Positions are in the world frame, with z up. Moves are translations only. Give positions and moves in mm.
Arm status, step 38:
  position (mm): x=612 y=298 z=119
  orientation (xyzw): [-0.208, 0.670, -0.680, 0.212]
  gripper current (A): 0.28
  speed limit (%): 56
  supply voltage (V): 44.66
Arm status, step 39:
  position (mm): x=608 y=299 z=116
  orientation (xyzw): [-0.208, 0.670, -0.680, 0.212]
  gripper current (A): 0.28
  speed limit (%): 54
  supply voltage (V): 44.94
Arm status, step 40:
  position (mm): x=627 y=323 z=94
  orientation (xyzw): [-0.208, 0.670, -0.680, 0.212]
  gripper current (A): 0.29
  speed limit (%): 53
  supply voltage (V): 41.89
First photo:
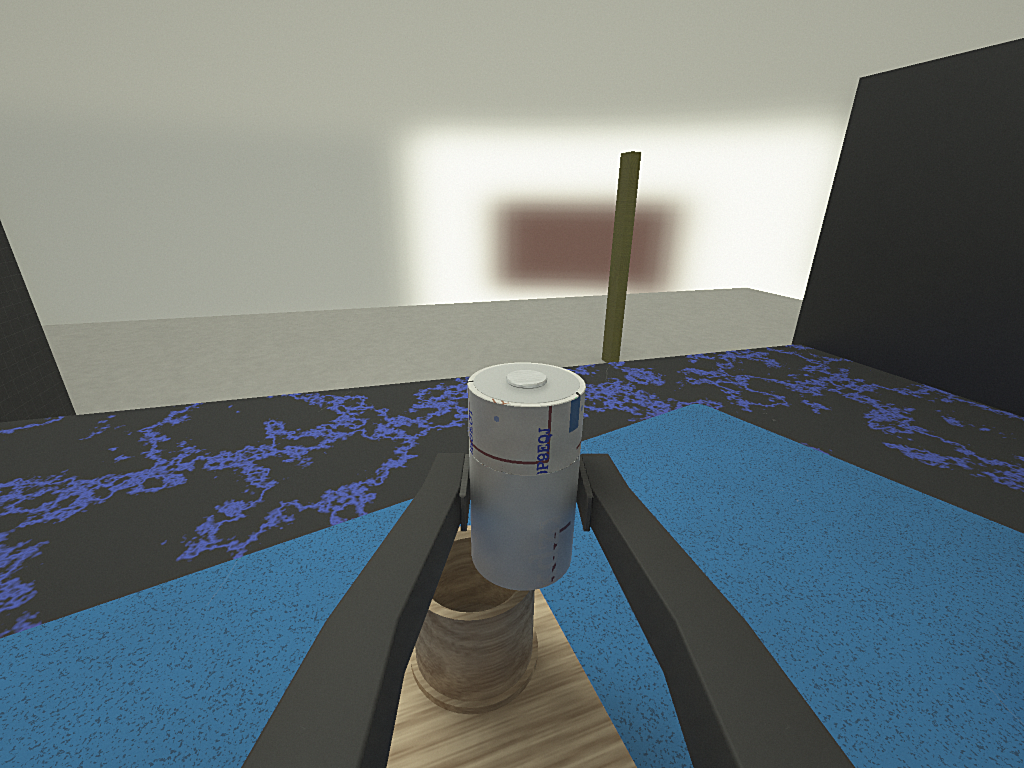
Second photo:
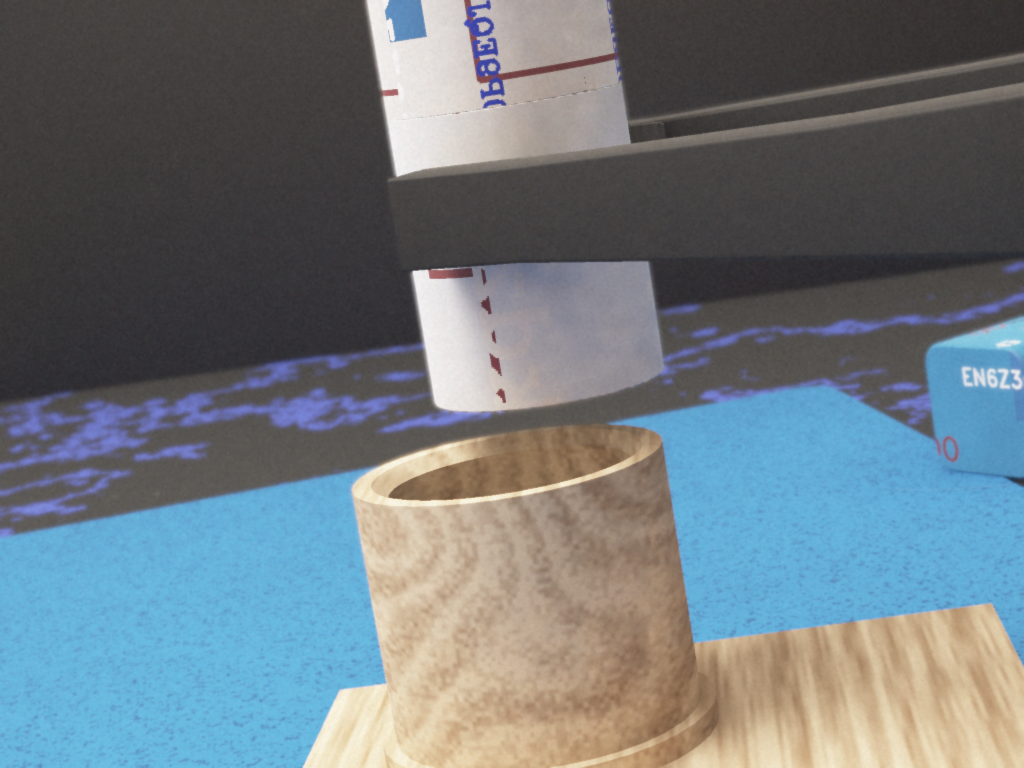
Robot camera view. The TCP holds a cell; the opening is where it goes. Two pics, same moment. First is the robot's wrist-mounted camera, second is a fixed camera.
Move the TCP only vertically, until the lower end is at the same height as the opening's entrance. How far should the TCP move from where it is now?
x=0 y=0 z=-7
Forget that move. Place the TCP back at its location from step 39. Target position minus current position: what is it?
x=-19 y=-24 z=22
